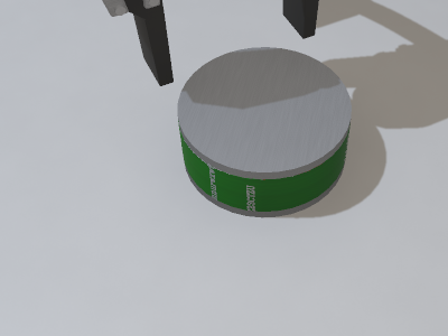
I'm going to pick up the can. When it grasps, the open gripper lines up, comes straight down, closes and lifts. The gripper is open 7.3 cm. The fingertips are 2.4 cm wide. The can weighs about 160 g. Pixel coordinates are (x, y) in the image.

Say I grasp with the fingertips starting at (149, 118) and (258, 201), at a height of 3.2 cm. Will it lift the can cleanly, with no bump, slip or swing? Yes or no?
No
